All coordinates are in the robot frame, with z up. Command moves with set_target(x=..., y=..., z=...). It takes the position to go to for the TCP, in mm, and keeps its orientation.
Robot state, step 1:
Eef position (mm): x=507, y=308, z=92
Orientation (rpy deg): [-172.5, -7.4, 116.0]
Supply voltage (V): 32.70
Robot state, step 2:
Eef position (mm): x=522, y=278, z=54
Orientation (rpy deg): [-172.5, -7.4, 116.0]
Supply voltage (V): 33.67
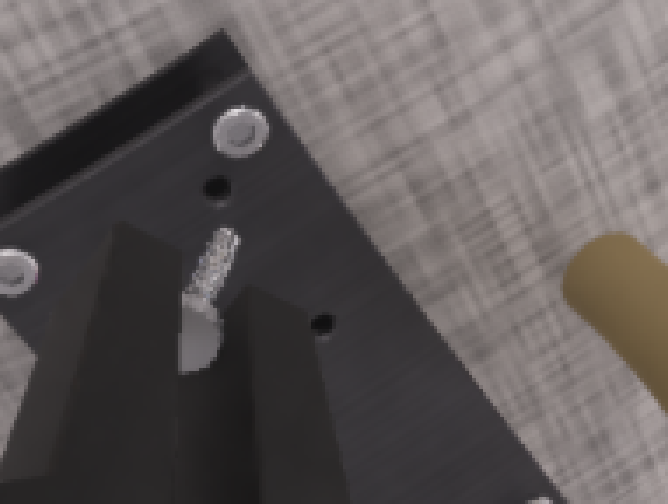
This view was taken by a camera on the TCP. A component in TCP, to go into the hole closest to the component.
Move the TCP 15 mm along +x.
set_target(x=537, y=278, z=54)

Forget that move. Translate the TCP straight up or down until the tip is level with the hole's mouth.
set_target(x=522, y=278, z=37)

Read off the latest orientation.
[-172.5, -7.4, 116.0]

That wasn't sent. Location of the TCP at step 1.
x=507, y=308, z=92
